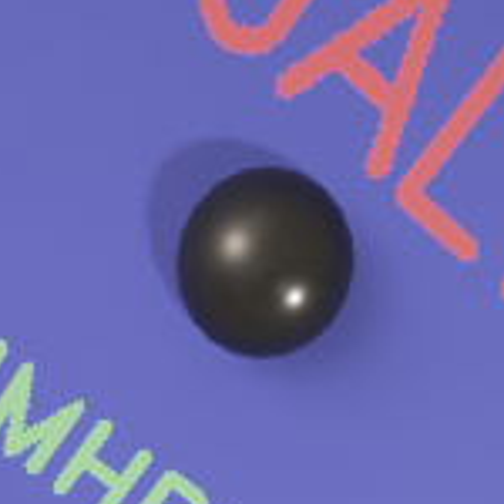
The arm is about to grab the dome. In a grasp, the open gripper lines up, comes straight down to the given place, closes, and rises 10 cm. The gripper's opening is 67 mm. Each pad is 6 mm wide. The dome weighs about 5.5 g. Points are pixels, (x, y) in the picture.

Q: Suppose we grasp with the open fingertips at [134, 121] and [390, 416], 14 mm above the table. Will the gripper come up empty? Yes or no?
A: Yes
